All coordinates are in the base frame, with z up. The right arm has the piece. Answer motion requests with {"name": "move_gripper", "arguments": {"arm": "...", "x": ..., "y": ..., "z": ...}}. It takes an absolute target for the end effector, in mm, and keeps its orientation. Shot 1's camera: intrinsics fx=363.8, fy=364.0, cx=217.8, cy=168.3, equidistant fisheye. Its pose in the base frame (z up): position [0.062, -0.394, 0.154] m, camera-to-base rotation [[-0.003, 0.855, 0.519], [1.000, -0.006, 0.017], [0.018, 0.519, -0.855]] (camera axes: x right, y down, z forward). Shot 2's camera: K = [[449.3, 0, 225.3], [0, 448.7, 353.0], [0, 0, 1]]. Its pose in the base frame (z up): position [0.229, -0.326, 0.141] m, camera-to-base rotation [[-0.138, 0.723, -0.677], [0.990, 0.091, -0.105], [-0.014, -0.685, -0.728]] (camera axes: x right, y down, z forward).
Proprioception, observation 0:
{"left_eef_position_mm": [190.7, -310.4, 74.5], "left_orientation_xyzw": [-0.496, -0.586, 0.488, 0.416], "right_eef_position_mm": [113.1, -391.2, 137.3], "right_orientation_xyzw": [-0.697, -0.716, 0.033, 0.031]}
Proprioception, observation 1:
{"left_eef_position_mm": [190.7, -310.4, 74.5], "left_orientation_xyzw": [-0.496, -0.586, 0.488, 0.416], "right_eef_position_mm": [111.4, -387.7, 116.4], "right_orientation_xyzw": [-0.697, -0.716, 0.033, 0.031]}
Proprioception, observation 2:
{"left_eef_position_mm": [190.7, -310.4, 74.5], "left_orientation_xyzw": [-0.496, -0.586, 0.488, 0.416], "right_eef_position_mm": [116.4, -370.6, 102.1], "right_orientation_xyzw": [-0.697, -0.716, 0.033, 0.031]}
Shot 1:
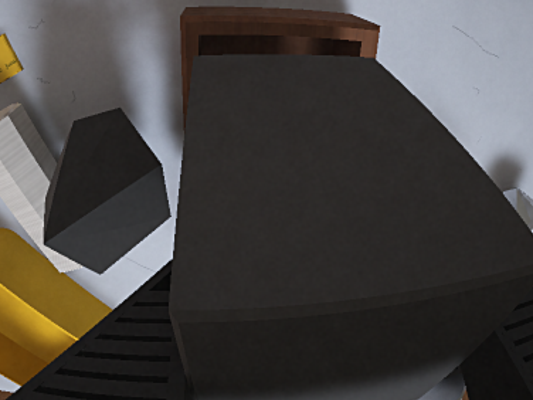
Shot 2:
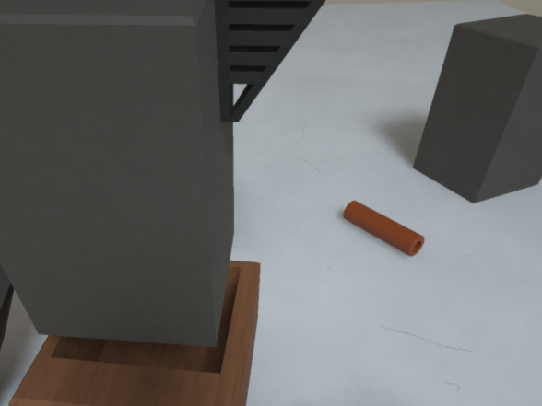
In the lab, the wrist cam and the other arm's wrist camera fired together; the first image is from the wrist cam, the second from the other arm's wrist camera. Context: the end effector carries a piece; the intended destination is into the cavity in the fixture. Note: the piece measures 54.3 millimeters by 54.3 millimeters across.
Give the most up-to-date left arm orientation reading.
[-0.496, -0.586, 0.488, 0.416]
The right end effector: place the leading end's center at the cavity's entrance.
{"name": "move_gripper", "arguments": {"arm": "right", "x": 114.9, "y": -369.6, "z": 88.9}}
